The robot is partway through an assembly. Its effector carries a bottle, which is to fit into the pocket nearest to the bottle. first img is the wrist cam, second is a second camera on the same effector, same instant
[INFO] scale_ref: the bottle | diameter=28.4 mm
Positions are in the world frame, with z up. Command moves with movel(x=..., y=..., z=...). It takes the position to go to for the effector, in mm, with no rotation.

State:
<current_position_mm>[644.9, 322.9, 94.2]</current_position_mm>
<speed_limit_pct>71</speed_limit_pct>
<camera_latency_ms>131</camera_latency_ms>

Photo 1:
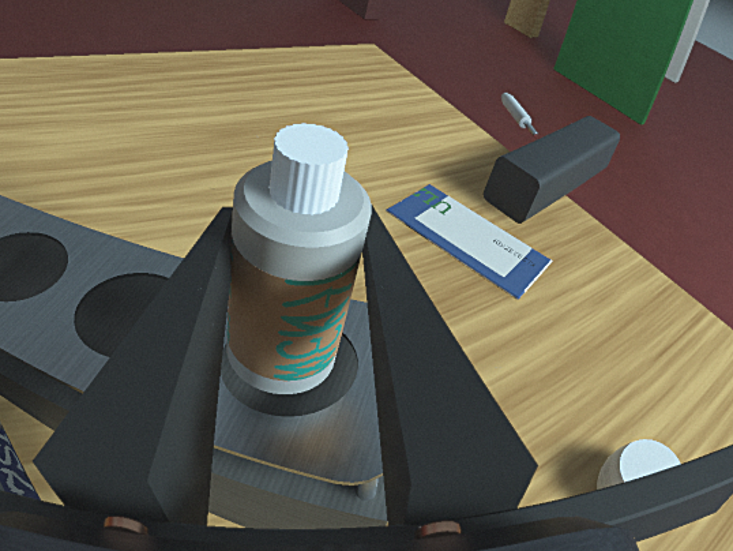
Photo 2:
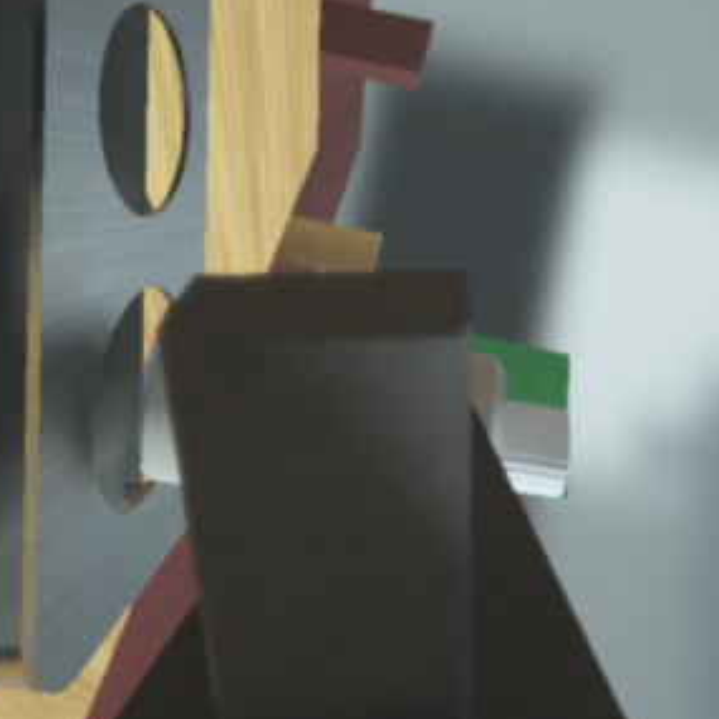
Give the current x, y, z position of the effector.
[644.9, 322.9, 94.2]
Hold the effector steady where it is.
movel(x=644.9, y=322.9, z=94.2)
